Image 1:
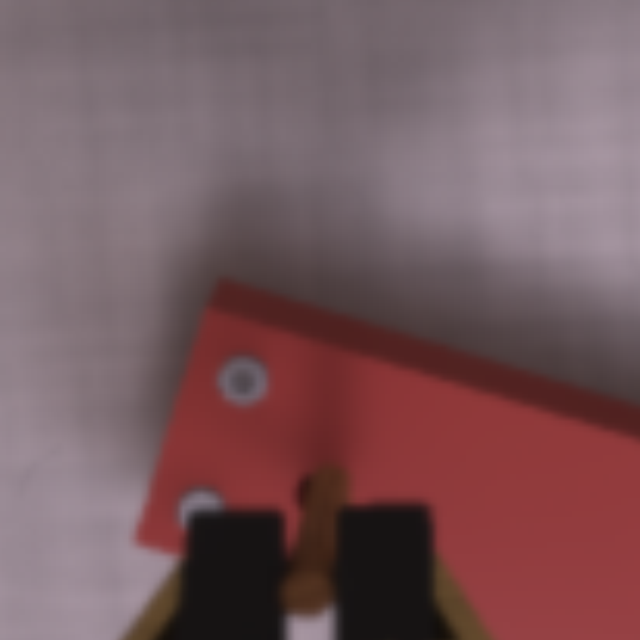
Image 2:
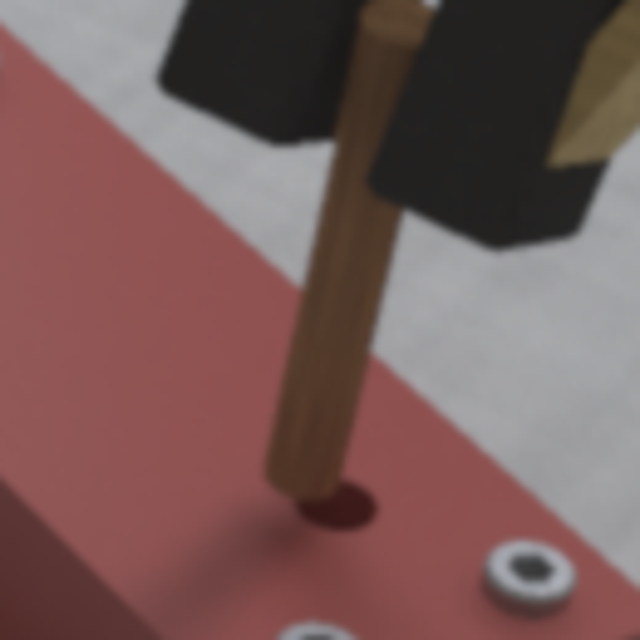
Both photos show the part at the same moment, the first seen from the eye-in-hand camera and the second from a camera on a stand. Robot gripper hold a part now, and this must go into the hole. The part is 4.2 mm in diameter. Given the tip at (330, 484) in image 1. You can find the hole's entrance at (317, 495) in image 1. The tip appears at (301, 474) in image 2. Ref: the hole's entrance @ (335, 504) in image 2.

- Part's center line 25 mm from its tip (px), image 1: (310, 577)
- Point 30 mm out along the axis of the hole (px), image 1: (300, 616)
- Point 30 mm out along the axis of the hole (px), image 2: (438, 30)
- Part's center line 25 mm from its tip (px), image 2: (389, 88)
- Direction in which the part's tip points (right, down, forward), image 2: [-0.06, 0.71, 0.71]
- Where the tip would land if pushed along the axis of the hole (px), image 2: (294, 509)
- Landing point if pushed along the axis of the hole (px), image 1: (331, 476)
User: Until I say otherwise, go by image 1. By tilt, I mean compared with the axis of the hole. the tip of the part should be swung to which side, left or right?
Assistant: left
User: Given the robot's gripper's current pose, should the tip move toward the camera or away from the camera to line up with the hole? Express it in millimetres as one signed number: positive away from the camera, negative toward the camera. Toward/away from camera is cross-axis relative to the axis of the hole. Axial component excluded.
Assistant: 2.1
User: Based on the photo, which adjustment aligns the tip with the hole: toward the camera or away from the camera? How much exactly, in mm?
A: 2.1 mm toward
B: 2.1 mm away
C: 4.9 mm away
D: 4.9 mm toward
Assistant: B
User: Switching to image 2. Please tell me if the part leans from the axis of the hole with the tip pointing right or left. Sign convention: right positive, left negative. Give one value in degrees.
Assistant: -1
